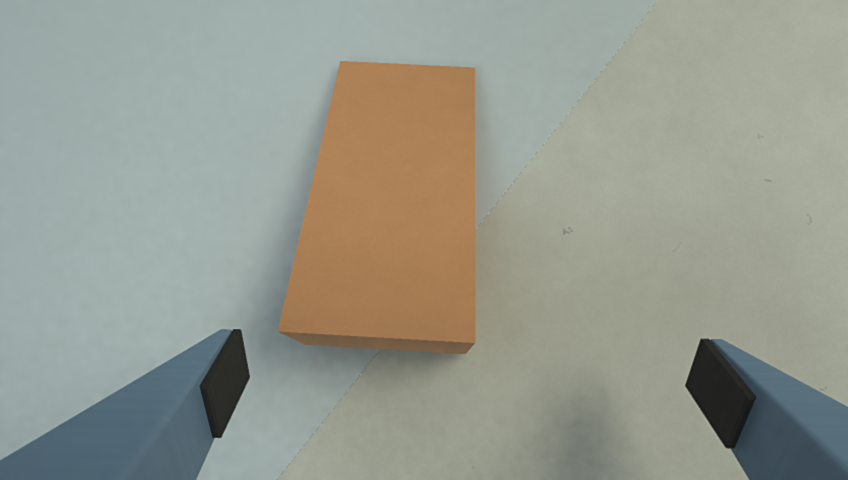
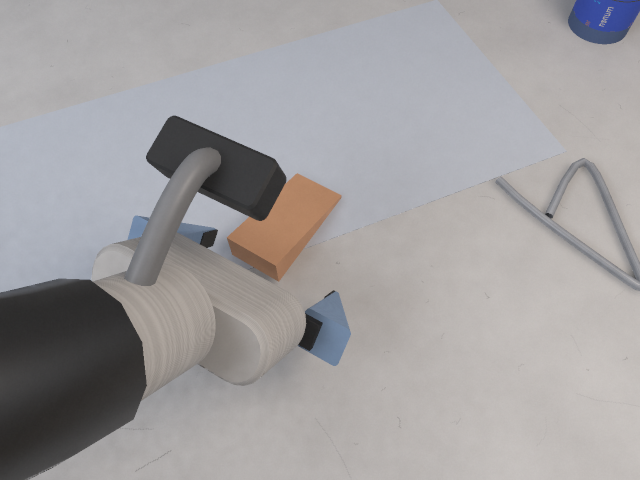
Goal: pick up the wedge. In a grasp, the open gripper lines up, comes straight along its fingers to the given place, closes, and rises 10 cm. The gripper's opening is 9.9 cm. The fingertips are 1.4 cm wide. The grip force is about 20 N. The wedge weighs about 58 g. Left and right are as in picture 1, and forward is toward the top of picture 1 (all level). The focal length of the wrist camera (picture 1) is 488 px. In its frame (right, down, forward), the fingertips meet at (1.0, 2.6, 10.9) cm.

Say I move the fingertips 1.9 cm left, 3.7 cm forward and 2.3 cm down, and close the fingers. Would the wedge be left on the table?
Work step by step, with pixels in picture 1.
Open fingertips: (222, 229) and (562, 236)
Their height above the table: 0.6 cm
Way in: clear.
The fingers overlap it by 3.6 cm from their tips.
Width at the pads: 4.5 cm
Once gripped, the pads press on it head-on.
Weight: about 58 g
Center of mass: (392, 223)
The pads can hold that.
Answer: No.

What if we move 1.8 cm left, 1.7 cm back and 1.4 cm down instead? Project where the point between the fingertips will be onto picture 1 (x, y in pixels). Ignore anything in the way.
(389, 435)

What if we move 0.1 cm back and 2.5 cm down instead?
(460, 371)

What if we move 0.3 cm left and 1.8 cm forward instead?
(455, 278)

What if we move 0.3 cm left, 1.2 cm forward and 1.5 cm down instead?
(452, 316)

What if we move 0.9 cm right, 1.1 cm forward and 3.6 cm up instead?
(542, 265)
